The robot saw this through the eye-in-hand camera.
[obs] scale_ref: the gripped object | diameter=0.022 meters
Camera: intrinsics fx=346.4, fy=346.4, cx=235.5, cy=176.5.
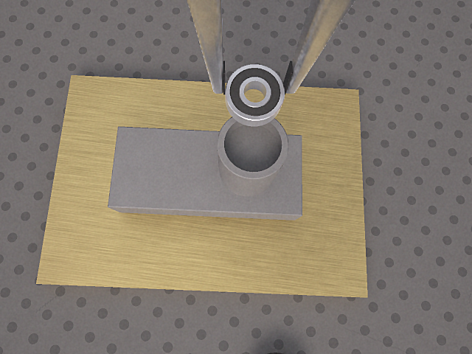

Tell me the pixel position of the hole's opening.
(253, 143)
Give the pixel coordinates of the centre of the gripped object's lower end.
(253, 99)
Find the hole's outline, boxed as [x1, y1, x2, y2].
[224, 117, 281, 171]
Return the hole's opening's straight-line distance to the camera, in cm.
13.4 cm
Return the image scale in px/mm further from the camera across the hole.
2.5
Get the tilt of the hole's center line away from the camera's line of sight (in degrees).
19.2 degrees
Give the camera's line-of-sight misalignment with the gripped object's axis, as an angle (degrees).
21.8 degrees
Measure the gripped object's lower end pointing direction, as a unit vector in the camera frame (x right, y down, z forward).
[-0.03, 0.15, 0.99]
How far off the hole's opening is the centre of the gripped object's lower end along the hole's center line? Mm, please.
2 mm
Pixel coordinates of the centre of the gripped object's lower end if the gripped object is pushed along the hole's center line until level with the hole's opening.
(253, 101)
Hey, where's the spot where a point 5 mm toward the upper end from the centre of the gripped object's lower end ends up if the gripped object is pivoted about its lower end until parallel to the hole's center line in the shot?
(254, 93)
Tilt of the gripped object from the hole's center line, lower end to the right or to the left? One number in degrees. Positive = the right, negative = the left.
-1.0
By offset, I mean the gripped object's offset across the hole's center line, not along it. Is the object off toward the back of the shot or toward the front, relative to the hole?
Toward the back
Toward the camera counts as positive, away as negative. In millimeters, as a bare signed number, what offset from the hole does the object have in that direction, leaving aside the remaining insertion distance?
-17
